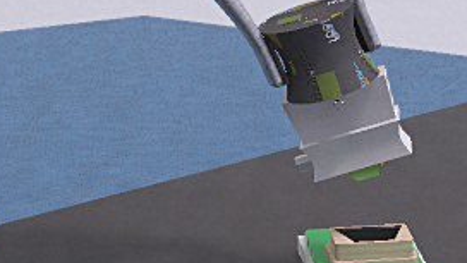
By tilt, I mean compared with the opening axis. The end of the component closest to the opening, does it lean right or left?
It leans right.

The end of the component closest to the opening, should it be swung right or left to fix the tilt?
It should be swung left.

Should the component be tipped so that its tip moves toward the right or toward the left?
Its tip should move toward the left.

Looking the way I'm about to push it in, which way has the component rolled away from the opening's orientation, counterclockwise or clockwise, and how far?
Clockwise, 9°.
